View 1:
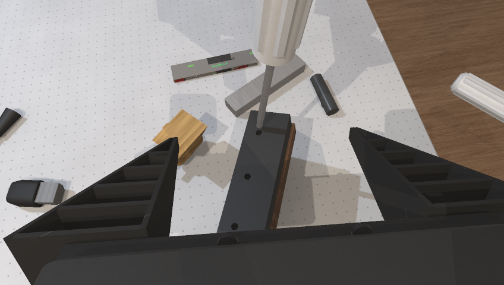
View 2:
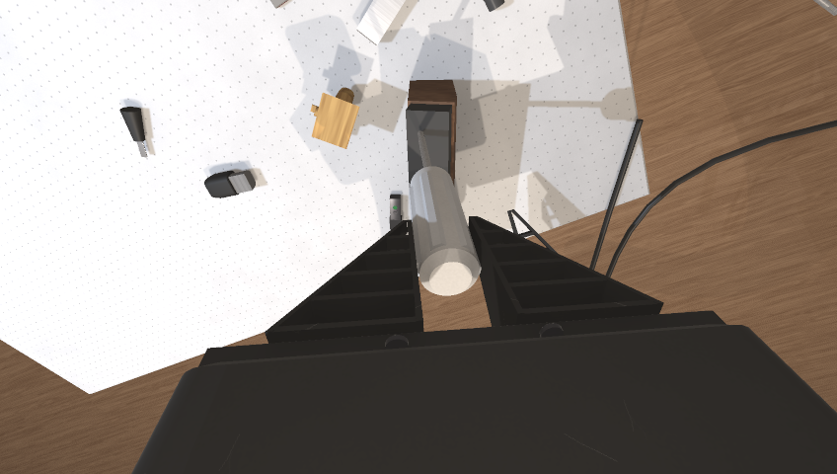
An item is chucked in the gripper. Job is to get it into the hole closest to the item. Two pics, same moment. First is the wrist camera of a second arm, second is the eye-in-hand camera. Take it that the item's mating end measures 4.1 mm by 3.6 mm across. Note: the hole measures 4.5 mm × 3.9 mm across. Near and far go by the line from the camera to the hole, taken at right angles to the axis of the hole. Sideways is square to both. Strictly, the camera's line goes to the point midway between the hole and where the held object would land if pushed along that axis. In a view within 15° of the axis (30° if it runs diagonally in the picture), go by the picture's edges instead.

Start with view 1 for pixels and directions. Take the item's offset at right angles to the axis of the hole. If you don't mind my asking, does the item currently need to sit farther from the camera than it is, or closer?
closer
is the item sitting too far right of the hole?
yes
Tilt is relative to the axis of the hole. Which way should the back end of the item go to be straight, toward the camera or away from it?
Away from the camera, by 6°.
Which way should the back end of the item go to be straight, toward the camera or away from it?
Away from the camera, by 6°.
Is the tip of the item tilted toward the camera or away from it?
away
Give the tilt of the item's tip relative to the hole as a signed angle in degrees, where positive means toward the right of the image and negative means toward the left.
-14°
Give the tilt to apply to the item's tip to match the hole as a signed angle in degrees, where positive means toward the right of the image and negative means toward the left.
+14°
